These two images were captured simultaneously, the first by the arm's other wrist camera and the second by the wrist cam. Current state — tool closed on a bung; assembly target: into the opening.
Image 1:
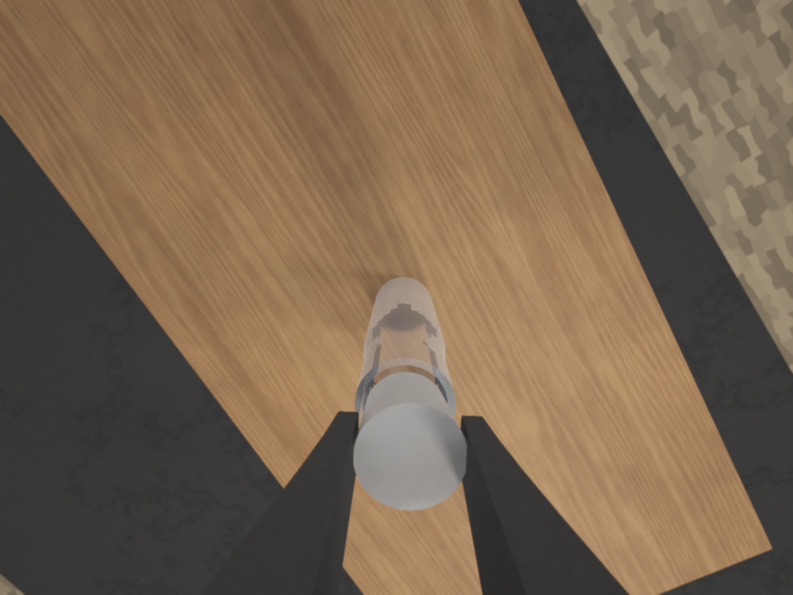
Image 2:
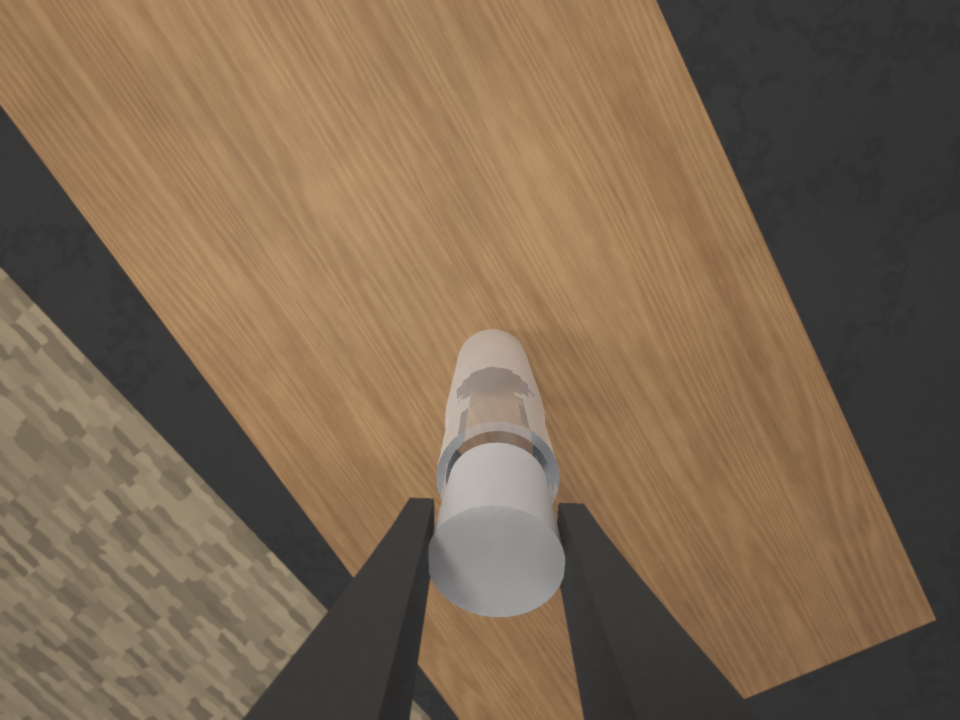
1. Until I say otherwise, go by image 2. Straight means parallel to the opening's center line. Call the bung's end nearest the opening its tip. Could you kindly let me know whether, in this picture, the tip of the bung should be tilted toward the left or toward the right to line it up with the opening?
The tip should be tilted toward the left.
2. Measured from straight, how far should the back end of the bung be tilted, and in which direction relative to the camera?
6°, toward the camera
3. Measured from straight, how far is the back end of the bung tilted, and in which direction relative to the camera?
6°, away from the camera
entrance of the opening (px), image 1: (404, 404)
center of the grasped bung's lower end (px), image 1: (405, 410)
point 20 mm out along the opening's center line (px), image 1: (405, 438)
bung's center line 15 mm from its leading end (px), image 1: (407, 431)
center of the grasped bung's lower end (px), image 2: (497, 486)
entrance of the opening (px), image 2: (497, 479)
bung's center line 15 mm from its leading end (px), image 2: (496, 521)
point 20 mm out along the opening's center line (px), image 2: (499, 518)
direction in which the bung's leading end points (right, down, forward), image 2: [0.07, -0.34, 0.94]
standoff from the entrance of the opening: 4.0 mm
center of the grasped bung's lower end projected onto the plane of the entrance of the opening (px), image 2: (497, 479)
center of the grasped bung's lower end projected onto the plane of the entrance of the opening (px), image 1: (405, 405)
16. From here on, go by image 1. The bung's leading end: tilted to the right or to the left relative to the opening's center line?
left
